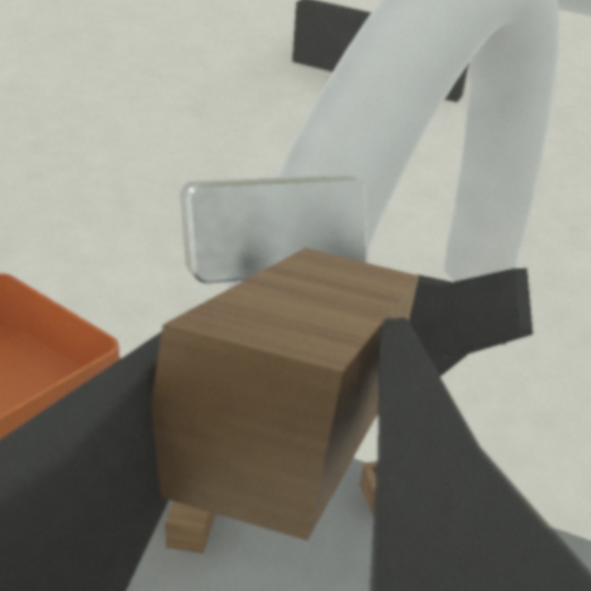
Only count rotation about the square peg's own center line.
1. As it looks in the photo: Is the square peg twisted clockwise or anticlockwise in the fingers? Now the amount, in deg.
Clockwise, 14°
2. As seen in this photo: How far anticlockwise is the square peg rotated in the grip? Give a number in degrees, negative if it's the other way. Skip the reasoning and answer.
-14
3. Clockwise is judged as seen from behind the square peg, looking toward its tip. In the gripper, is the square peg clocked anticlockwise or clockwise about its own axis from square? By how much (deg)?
Clockwise, 14°
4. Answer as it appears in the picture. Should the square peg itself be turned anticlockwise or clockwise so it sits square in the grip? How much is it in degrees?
Anticlockwise, 14°
